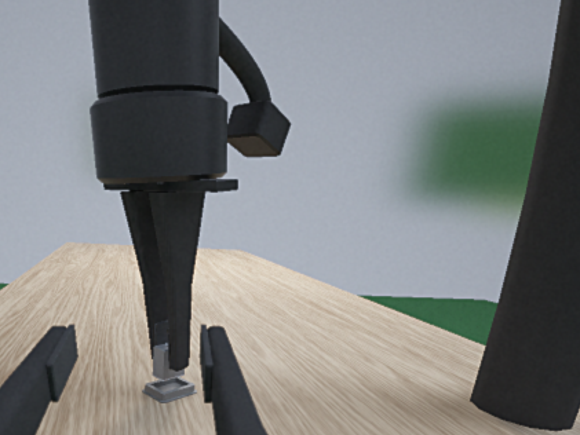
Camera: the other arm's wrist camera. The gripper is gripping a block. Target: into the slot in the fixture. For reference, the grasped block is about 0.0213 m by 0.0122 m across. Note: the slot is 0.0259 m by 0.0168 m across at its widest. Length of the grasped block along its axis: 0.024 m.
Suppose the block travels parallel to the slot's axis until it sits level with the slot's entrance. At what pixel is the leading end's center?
(168, 384)
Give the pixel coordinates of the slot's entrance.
(170, 384)
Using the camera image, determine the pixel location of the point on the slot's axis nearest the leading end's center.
(170, 376)
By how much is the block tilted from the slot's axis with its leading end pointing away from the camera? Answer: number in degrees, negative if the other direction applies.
0
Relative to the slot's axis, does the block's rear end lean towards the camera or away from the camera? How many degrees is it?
0°
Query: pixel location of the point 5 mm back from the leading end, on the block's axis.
(168, 370)
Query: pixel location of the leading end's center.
(168, 376)
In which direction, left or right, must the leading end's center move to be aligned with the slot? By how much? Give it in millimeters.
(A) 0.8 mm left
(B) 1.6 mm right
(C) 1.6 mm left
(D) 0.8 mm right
B
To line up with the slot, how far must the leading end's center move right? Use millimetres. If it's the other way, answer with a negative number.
1.6
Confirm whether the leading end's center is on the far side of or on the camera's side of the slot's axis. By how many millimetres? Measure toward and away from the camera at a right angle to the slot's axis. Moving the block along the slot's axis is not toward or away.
Can't tell exactly from this view: probably between 4.0 mm to the camera's side and 7.0 mm to the far side. I'd look again from closer, or from another side.
